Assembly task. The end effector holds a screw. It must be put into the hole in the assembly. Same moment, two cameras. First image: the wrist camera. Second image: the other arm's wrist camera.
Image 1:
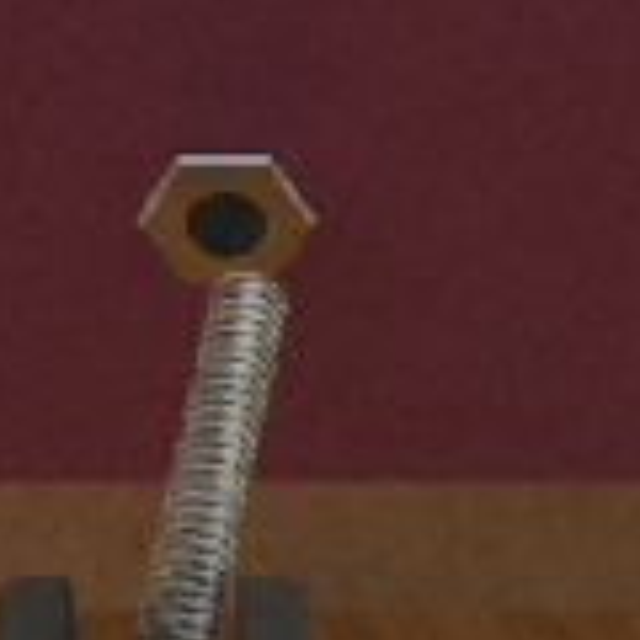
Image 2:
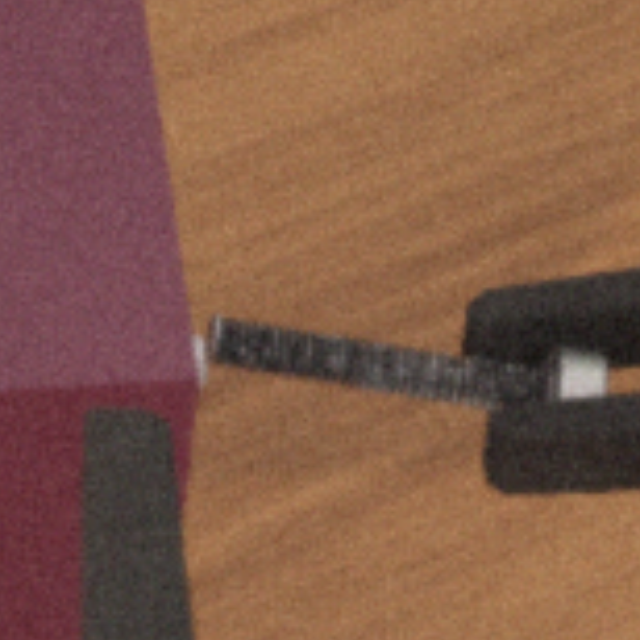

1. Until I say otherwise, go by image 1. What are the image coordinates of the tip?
(249, 295)

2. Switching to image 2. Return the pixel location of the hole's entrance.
(137, 357)

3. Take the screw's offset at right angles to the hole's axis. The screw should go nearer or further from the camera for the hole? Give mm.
Nearer, 1 mm.

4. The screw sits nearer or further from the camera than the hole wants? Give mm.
Further, 1 mm.

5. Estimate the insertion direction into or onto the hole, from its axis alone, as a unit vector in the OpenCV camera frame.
[-0.99, 0.07, -0.09]

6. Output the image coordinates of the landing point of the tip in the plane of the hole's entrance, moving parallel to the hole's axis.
(135, 343)

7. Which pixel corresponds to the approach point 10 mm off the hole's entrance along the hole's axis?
(244, 350)

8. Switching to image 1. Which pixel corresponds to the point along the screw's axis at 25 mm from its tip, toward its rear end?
(180, 618)

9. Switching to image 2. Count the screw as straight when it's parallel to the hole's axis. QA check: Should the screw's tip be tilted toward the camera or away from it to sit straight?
The tip should be tilted 2° away from the camera.

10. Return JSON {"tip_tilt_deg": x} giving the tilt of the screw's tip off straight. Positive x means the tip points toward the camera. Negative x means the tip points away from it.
{"tip_tilt_deg": 2}

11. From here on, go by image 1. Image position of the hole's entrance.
(226, 225)

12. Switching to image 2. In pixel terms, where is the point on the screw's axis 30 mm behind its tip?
(517, 390)

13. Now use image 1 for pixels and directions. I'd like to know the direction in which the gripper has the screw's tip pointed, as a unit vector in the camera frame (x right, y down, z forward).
[0.15, -0.85, 0.51]

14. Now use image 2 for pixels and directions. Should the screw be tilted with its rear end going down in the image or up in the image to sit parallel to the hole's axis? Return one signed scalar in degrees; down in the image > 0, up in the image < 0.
-12

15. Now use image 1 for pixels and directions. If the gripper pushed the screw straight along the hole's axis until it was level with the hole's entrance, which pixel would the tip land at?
(252, 227)

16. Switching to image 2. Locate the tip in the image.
(208, 339)

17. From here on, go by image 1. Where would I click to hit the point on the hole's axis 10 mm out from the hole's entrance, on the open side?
(222, 325)

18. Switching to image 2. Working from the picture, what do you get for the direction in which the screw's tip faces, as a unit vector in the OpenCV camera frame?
[-0.98, -0.14, -0.15]

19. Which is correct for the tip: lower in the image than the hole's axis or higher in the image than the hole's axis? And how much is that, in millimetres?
Higher, 1 mm
